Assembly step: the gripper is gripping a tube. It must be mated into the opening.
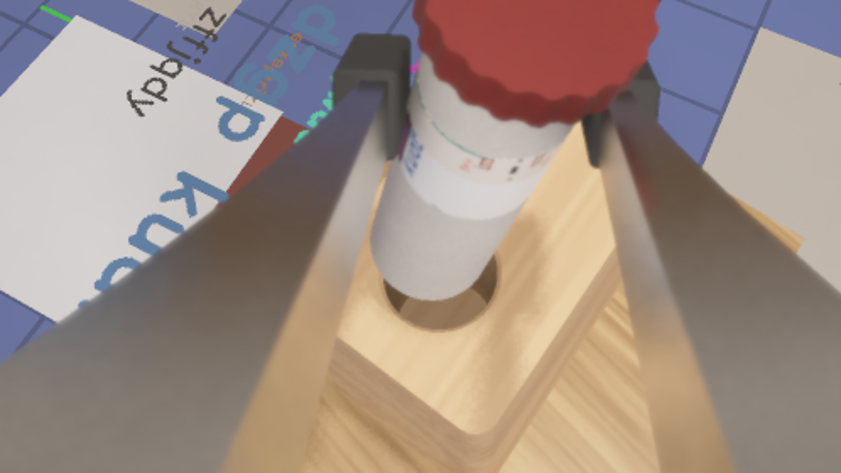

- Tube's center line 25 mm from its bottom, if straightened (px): (423, 186)
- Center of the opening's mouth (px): (440, 271)
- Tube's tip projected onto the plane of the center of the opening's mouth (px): (432, 270)
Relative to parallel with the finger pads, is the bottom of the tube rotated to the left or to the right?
Left
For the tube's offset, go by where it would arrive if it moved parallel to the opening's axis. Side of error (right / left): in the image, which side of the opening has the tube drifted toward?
Left
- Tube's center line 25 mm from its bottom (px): (451, 193)
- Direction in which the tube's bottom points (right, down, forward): [-0.21, 0.51, 0.83]
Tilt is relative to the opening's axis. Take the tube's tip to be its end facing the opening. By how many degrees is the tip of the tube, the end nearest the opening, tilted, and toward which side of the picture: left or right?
11° to the left
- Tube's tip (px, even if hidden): (429, 242)
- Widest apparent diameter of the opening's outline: 115 px
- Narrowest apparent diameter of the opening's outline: 109 px
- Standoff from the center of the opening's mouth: 15.3 mm
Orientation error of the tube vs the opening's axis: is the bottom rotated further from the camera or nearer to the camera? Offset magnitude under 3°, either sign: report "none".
Further
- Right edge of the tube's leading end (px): (481, 240)
